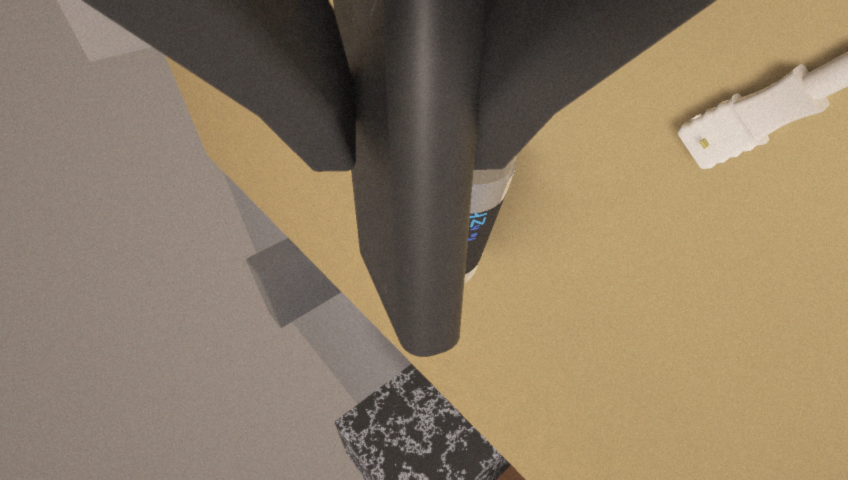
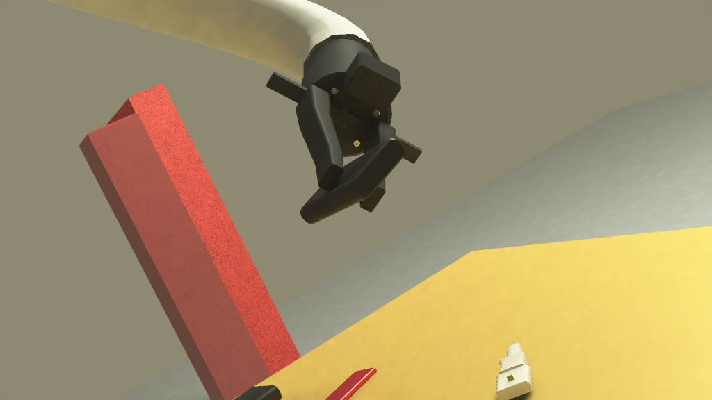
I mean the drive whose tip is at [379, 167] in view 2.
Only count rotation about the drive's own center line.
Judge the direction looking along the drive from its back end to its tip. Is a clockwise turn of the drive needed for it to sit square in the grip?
yes
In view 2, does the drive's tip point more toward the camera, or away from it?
toward
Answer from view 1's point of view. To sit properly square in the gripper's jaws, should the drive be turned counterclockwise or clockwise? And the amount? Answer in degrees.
clockwise, 20°
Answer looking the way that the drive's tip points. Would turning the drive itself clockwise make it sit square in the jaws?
yes
